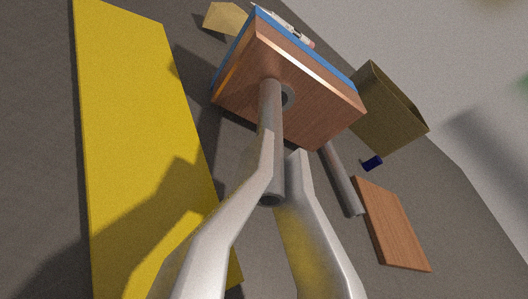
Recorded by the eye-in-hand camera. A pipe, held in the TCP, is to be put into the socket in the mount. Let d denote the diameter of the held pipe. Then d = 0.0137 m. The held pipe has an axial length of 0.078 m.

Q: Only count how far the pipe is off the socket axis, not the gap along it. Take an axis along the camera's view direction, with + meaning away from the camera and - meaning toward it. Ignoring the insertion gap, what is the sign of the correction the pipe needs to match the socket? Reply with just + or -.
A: +

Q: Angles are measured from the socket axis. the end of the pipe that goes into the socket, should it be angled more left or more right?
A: left

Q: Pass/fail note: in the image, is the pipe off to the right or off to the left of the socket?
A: Off to the left

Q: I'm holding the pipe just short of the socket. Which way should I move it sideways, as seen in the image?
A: Right.
